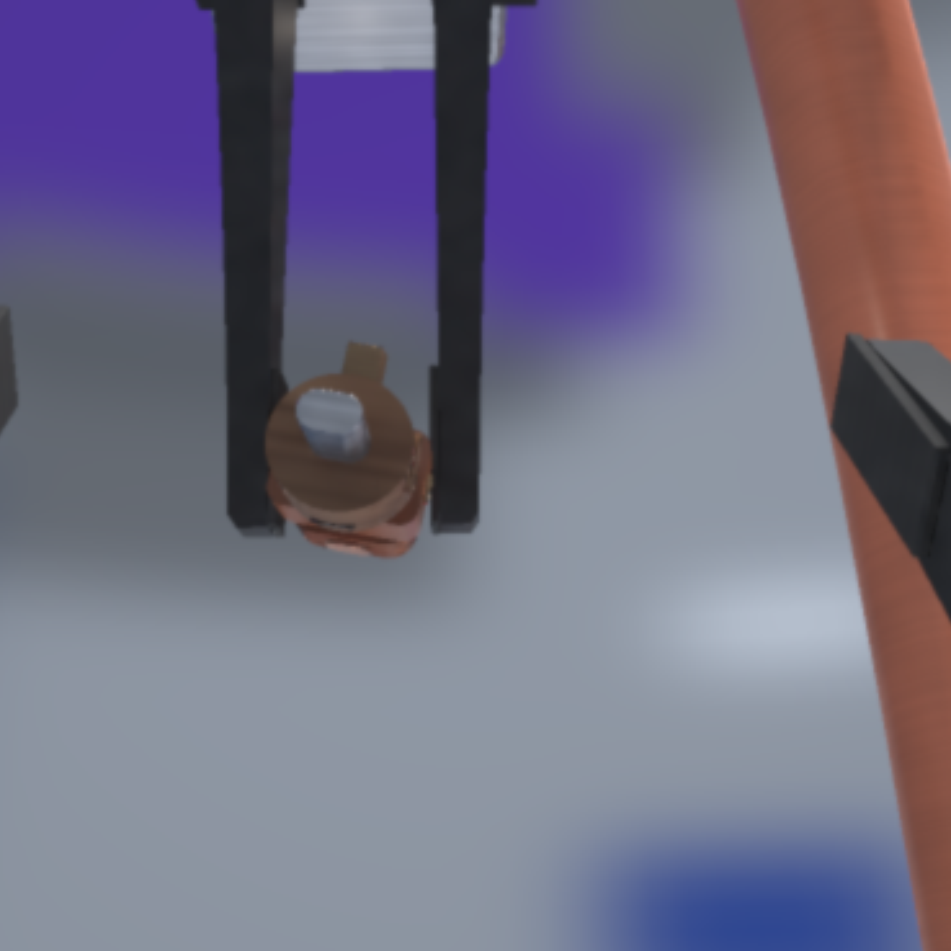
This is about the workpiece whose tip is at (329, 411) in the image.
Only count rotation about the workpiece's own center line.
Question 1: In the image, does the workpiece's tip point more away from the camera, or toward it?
Toward
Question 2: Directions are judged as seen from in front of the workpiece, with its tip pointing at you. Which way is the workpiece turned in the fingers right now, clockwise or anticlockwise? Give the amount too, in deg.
11° clockwise
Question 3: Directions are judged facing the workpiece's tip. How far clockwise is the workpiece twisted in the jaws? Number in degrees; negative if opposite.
11
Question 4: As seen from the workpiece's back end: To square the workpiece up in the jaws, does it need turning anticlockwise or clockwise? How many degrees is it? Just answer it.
11° clockwise
